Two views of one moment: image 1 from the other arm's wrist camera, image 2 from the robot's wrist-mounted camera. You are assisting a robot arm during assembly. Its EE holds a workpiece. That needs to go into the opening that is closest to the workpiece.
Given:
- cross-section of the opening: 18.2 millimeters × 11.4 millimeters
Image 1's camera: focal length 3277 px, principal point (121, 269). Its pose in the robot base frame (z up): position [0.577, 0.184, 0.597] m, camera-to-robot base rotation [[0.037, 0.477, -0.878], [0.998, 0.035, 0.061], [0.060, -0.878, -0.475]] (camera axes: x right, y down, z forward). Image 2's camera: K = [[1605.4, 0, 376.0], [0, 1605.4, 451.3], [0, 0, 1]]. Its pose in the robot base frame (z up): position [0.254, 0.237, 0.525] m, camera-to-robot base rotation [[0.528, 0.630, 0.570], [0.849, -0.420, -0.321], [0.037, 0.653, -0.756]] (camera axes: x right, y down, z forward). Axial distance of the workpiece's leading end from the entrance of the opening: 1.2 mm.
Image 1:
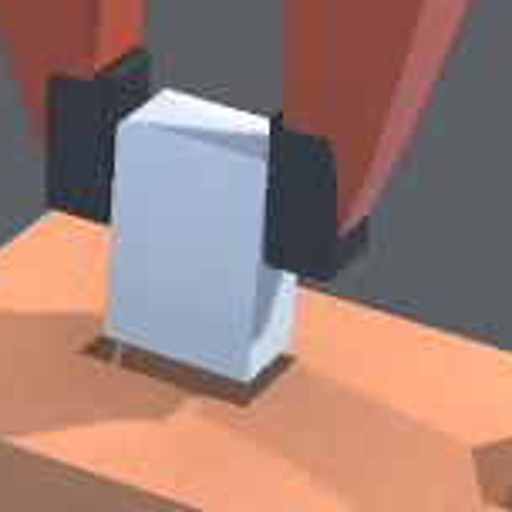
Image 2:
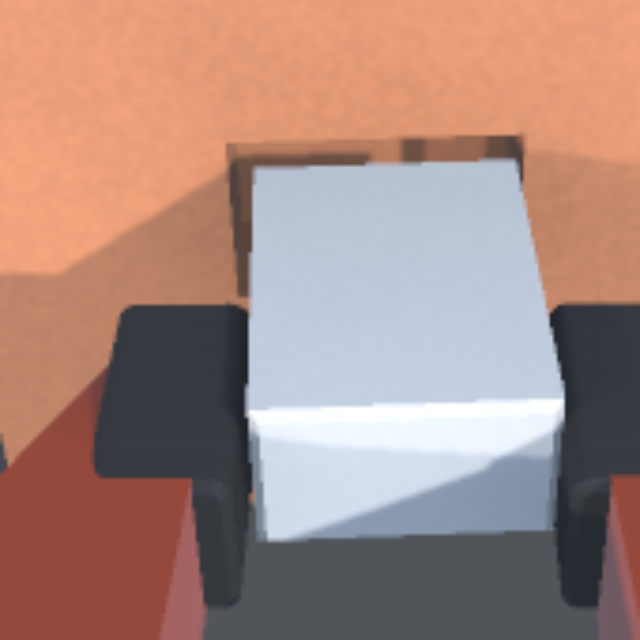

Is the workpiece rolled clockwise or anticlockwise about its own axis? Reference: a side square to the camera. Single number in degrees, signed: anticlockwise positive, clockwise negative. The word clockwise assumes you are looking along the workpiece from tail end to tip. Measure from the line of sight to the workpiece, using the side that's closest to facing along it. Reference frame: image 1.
-25.5
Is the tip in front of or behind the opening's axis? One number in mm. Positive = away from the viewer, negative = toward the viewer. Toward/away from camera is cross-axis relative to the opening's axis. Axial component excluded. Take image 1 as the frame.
0.2
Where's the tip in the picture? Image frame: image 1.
(195, 344)
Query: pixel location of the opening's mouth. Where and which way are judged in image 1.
(188, 355)
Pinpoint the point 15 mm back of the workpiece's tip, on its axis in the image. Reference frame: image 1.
(207, 207)
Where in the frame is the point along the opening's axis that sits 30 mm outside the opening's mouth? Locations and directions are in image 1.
(210, 75)
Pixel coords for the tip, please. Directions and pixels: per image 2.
(385, 222)
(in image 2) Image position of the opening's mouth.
(376, 219)
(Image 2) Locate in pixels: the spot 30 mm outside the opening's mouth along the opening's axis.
(399, 553)
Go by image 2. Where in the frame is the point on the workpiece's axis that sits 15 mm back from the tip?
(397, 372)
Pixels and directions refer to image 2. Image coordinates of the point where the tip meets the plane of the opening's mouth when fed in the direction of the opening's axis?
(384, 212)
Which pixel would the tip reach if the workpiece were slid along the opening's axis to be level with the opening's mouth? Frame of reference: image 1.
(194, 355)
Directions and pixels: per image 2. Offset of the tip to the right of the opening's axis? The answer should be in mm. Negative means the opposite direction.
0.5
